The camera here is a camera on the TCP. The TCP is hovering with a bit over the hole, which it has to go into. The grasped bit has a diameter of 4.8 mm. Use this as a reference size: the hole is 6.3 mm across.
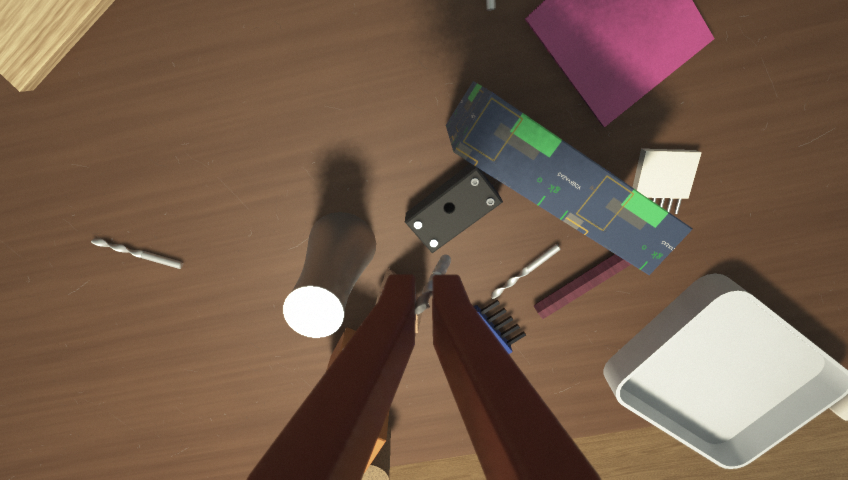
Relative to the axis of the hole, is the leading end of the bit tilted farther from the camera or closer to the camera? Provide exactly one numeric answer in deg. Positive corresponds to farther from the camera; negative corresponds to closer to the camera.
10.8
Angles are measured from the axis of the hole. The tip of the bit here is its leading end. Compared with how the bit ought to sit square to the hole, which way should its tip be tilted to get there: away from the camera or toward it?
Toward it
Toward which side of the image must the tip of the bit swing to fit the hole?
Left
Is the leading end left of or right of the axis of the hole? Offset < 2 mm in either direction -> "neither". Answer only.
Left
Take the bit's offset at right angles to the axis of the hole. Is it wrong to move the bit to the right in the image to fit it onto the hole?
No
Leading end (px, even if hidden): x=445, y=259
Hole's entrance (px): x=449, y=207
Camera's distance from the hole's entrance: 24.7 cm
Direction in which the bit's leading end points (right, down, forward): [0.19, -0.24, 0.95]
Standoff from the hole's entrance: 66.6 mm
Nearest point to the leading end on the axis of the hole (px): x=457, y=259
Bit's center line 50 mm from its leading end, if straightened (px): x=453, y=328
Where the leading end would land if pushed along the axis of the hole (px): x=440, y=208
